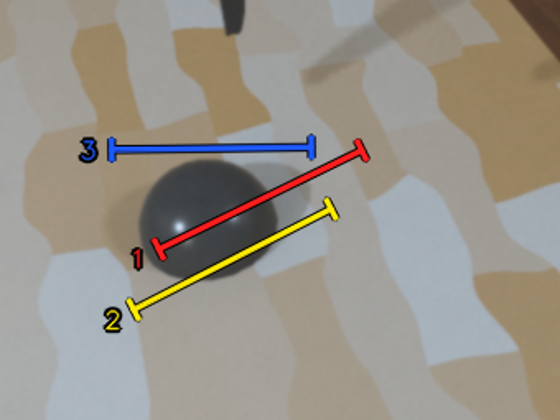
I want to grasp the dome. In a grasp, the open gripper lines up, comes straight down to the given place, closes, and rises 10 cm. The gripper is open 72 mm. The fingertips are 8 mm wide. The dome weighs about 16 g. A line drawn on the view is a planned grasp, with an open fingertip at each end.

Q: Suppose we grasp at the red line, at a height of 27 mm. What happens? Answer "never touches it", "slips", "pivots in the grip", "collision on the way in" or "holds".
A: never touches it
